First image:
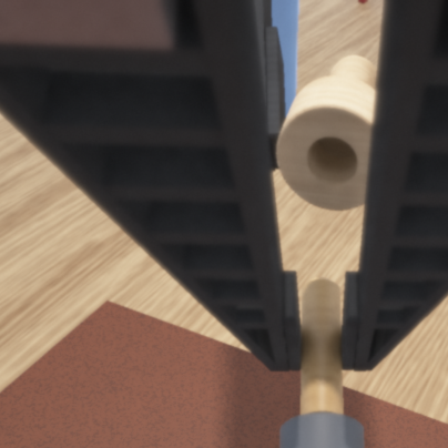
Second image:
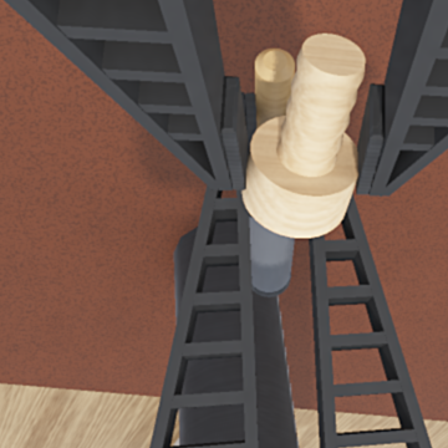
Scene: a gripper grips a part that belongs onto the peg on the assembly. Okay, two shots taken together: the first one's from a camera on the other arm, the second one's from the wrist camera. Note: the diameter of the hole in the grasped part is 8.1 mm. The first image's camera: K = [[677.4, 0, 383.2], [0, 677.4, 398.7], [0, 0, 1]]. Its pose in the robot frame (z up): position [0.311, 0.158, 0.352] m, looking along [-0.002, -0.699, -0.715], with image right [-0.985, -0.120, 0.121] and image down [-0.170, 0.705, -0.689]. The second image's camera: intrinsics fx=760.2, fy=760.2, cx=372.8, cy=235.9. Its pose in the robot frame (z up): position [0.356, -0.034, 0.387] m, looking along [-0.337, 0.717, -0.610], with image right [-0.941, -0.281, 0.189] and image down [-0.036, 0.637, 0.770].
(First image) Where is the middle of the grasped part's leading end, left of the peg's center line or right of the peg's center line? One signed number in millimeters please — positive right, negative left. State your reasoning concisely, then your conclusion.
Leading end at x=332, y=161, peg at x=321, y=283
Gap along the axis ≈ 3.0 mm
Pushed straight on, it lands at x=332, y=176
Its miss has a component of 12.5 px right
Scale that way ≈ 5.75 px/mm
Offset = 12.5 / 5.75 = 2.2 mm
Answer: 2.2
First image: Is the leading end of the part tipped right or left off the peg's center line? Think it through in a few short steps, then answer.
Leading end at x=332, y=161
30 mm back along its center line: x=355, y=82
If it were straight, that would be at x=330, y=31
The difference has a component of 25.7 px right
At about 5.53 px/mm, that's 25.7 / 5.53 = 4.6 mm
Its back end leans asin(4.6 / 30) = 9° that way, so its leading end points left
Answer: Left
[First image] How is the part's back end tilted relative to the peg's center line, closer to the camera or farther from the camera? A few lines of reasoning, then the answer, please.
Leading end at x=332, y=161
30 mm back along its center line: x=355, y=82
If it were straight, that would be at x=330, y=31
The difference has a component of 43.1 px farther from the camera
At about 4.83 px/mm, that's 43.1 / 4.83 = 8.9 mm
Its back end leans asin(8.9 / 30) = 17° that way, so its leading end points closer to the camera
Answer: Farther
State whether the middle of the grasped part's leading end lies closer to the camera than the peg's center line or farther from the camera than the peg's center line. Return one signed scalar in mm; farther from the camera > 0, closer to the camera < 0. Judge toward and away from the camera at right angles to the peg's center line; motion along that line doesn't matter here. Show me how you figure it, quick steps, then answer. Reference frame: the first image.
The first image: leading end at x=332, y=161, peg at x=321, y=283
The second image: leading end at x=294, y=197, peg at x=275, y=60
Let g be the gap along the axis, d the offset away from the first image's camera, and s the offset to the right in the first image
s ≈ 2.2 mm
In the first image it looks 19.0 mm out along the axis: 0.82 g - 0.57 d + 0.01 s = 19.0
In the second image it looks -22.4 mm out along the axis: 0.55 g + 0.83 d + 0.05 s = -22.4
Solving: g = 2.9 mm, d = -29.1 mm
Answer: -29.1
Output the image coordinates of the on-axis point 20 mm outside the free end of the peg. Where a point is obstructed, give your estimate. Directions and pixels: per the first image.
x=320, y=202
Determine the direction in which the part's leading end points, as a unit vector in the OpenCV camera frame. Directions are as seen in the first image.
[-0.09, 0.73, -0.68]
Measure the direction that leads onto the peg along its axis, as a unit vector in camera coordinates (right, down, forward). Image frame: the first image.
[0.04, 0.91, -0.42]
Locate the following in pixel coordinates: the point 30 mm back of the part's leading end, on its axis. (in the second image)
x=333, y=58
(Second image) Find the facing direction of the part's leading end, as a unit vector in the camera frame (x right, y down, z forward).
[-0.26, 0.61, 0.75]
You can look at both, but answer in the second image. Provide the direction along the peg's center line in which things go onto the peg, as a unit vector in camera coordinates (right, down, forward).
[-0.14, 0.35, 0.93]
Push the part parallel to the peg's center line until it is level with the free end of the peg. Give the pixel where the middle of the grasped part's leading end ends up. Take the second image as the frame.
x=294, y=204
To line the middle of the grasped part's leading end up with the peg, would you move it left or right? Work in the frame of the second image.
Left
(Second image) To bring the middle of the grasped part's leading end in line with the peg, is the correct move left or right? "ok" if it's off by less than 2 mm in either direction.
Left
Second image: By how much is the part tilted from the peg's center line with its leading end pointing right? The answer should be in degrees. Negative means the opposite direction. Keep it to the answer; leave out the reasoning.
-7
